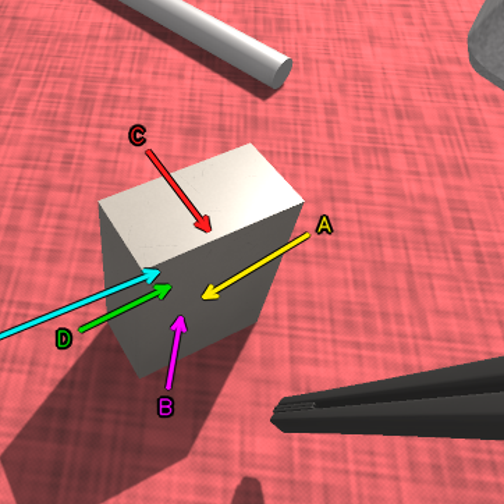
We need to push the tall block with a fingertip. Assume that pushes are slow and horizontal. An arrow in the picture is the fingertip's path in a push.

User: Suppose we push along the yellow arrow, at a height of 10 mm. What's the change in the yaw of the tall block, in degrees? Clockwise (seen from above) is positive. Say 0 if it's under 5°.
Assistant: 0
